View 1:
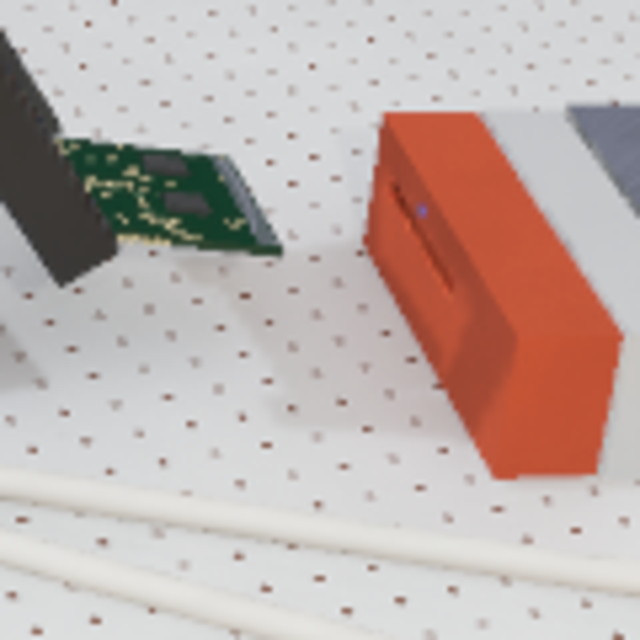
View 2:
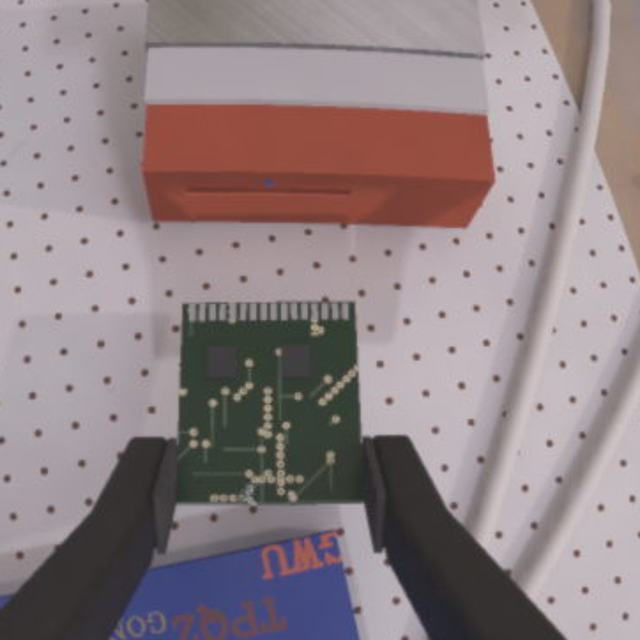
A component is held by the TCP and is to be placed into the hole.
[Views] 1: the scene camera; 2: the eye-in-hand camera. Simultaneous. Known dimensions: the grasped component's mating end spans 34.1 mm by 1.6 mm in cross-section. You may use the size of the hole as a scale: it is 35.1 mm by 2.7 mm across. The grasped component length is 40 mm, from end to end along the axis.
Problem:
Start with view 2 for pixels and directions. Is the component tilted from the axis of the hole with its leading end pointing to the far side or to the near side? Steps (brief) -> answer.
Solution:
Leading end at [268, 303]
30 mm back along its center line: [269, 449]
If it were straight, that would be at [268, 453]
The difference has a component of 3.4 px to the near side
At about 0.88 px/mm, that's 3.4 / 0.88 = 3.9 mm
Its rear end leans asin(3.9 / 30) = 7° that way, so its leading end points to the far side
So: Far side

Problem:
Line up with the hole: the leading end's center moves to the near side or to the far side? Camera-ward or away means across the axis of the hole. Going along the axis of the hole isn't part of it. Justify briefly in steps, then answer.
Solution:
View 2: leading end at [268, 303], hole at [268, 191]
View 1: leading end at [256, 206], hole at [419, 236]
Let g be the gap along the axis, d the offset away from view 2's camera, and s the offset to the right in view 2
s ≈ 0.1 mm
In view 2 it looks 22.0 mm out along the axis: 0.89 g + 0.46 d = 22.0
In view 1 it looks -5.0 mm across the axis (down is positive): 0.89 d + 0.45 s = -5.0
Solving: g = 27.6 mm, d = -5.7 mm
So: Far side
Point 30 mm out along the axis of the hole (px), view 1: [237, 238]
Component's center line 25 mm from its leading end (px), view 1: [103, 189]
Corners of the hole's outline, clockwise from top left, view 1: [390, 178], [451, 282], [449, 297], [388, 192]
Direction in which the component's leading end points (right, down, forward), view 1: [0.91, 0.10, 0.40]
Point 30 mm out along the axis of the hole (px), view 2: [268, 323]
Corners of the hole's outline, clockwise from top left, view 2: [186, 188], [350, 190], [348, 196], [186, 194]
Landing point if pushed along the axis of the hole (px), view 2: [268, 179]
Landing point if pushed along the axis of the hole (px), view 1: [423, 204]

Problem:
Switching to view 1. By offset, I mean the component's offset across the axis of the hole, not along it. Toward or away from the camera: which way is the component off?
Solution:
Toward the camera

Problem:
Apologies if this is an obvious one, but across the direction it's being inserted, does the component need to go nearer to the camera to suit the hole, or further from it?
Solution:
further

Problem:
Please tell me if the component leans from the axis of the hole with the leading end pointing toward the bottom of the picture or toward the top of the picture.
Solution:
Down

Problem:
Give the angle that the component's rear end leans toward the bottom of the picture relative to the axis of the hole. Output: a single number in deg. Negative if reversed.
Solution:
-6
